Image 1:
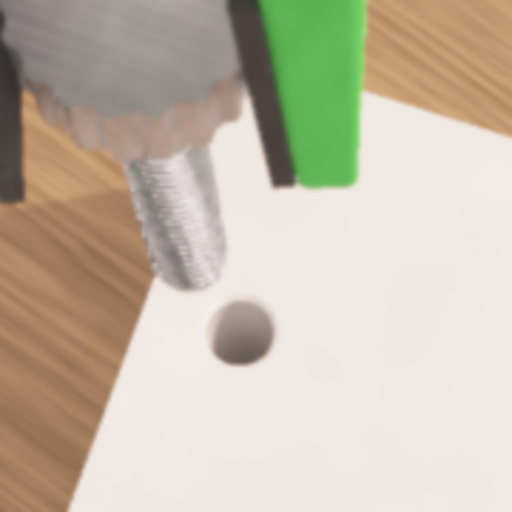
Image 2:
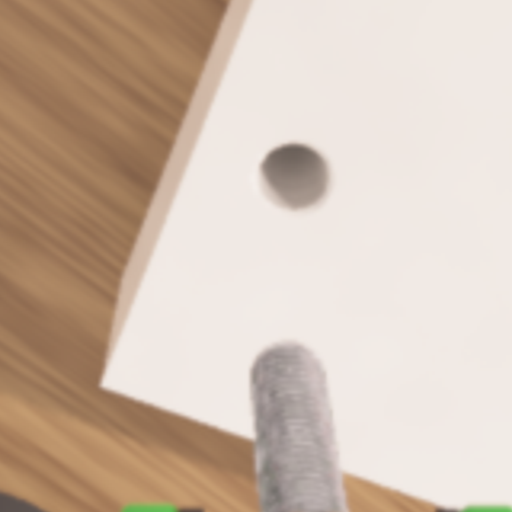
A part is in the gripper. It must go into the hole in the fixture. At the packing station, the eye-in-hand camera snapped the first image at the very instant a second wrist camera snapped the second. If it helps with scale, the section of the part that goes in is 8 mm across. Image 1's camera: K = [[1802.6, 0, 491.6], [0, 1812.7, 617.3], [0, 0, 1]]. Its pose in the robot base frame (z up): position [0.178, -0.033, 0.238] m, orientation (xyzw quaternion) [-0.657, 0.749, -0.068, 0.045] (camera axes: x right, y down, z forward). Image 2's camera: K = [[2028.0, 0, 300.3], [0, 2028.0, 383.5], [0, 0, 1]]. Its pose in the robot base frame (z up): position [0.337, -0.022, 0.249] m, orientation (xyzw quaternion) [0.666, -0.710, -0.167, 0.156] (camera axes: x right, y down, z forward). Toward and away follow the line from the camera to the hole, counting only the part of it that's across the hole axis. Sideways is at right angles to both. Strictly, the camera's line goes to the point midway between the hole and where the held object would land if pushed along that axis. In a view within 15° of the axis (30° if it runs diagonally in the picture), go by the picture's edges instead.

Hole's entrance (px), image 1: (239,331)
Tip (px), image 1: (190,257)
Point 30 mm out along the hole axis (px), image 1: (206,242)
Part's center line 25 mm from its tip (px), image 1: (166,153)
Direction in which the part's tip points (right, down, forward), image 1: [-0.08, 0.17, 0.98]
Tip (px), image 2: (287,373)
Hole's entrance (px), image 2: (293,178)
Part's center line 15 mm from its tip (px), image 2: (295,442)
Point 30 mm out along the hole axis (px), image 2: (292,279)
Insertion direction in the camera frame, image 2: [0.00, -0.45, 0.90]
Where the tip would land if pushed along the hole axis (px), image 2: (289,223)
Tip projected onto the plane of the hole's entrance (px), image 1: (237,376)

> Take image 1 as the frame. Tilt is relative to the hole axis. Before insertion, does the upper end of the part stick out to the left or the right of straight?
right

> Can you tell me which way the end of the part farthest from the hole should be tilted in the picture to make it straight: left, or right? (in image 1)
Left

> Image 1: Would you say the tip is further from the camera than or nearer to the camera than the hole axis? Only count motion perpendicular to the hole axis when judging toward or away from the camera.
Nearer

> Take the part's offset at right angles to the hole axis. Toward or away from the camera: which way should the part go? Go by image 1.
Away from the camera

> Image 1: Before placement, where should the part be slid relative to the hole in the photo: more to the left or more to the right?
It should be slid more to the right.
